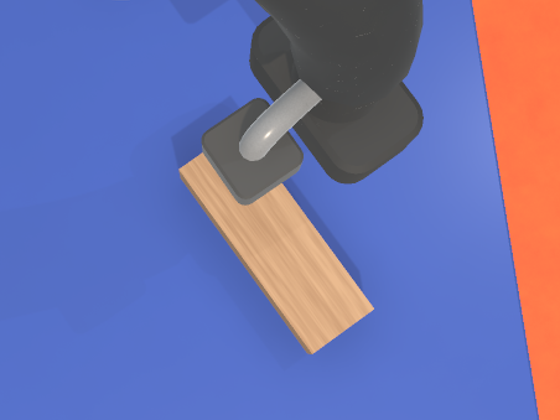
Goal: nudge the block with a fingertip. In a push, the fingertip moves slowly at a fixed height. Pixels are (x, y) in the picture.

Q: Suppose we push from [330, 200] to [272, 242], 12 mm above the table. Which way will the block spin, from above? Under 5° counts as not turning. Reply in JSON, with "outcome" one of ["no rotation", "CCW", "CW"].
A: {"outcome": "no rotation"}
